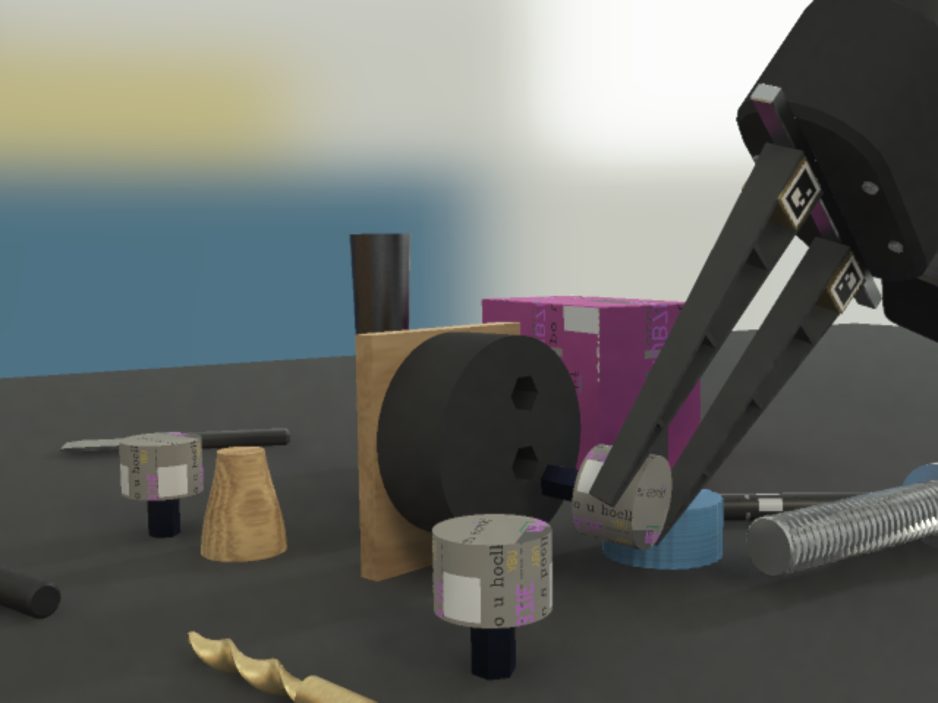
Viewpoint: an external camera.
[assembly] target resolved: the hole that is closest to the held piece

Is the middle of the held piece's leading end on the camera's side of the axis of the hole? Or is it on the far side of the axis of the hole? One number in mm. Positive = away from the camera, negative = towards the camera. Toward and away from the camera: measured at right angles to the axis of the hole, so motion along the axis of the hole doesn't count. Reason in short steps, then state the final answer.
Leading end at (548, 479), hole at (525, 464)
Gap along the axis ≈ 6.7 mm
Pushed straight in, it lands at (533, 477)
Its miss has a component of 10.1 px away from the camera
Scale that way ≈ 1.86 px/mm
Offset = 10.1 / 1.86 = 5.4 mm
Answer: 5.4

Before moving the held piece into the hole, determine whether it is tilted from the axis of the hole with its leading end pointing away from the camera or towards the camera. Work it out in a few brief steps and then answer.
Leading end at (548, 479)
30 mm back along its center line: (628, 497)
If it were straight, that would be at (619, 492)
The difference has a component of 11.1 px away from the camera
At about 1.77 px/mm, that's 11.1 / 1.77 = 6.3 mm
Its tail end leans asin(6.3 / 30) = 12° that way, so its leading end points towards the camera
Answer: towards

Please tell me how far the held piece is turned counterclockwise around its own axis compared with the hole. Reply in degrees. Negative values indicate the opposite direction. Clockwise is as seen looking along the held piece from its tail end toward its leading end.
-14

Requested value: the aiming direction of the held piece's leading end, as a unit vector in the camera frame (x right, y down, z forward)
[-0.84, -0.14, 0.53]

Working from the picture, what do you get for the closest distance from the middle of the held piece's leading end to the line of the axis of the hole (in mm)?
6.6
